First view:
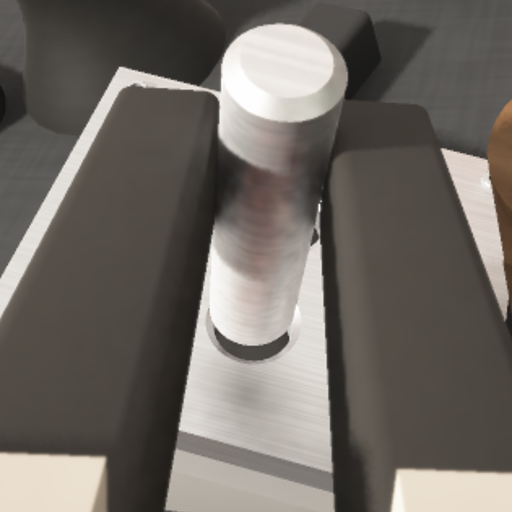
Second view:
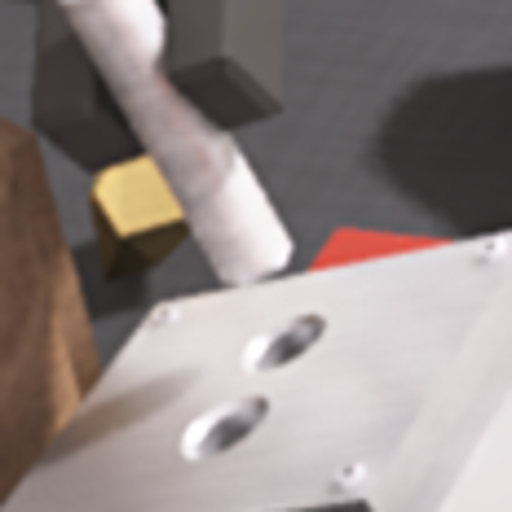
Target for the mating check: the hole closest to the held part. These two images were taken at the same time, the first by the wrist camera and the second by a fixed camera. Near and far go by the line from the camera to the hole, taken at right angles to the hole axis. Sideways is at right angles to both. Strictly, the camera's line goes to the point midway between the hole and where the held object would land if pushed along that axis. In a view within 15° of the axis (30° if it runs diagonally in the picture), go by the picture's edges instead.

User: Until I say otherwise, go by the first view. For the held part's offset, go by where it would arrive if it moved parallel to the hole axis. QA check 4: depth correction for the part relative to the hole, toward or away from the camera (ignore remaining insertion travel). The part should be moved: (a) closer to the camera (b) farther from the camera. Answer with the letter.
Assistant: b

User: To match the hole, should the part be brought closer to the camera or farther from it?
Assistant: Farther

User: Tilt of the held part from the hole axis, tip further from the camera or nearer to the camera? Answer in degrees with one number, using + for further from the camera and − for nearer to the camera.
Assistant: 6

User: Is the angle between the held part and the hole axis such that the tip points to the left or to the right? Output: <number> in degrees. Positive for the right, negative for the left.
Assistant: -1

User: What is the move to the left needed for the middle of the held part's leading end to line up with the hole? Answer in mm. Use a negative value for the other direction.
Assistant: 0
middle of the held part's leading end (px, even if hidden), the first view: (251, 310)
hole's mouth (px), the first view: (253, 321)
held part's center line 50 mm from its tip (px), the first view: (281, 100)
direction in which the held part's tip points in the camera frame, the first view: [-0.13, 0.56, 0.82]
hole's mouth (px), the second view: (284, 342)
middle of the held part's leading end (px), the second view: (261, 270)
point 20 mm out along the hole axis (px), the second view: (224, 247)
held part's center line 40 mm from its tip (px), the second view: (141, 63)
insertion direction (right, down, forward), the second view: [0.40, 0.80, 0.45]
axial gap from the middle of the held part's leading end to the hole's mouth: 12 mm
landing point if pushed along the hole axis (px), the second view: (295, 324)
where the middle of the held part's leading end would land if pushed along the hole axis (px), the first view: (247, 348)

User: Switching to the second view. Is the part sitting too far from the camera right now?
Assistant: Yes

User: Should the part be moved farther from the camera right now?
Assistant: No
